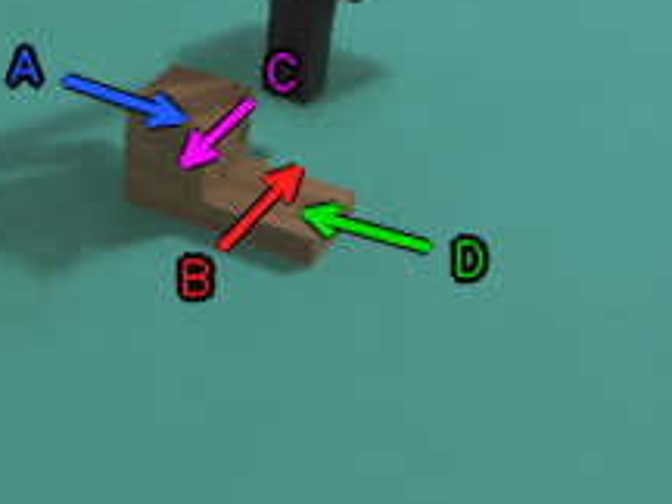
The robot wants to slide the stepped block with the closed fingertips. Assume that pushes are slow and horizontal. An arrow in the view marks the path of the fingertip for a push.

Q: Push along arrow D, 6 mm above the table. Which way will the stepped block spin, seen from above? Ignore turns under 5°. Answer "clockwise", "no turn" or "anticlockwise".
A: no turn

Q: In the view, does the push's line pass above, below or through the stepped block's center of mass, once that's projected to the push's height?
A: Through it

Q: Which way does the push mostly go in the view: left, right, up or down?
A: left

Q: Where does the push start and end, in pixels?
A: From (426, 246) to (308, 213)
